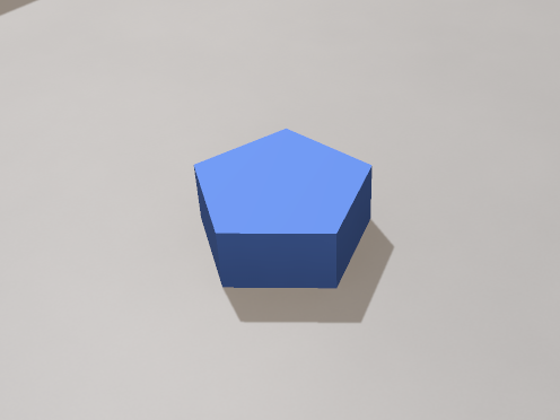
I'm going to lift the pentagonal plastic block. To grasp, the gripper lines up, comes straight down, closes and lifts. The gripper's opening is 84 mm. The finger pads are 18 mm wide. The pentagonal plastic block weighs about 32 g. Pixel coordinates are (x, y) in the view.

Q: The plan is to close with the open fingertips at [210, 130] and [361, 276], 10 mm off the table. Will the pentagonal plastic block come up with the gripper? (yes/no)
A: yes
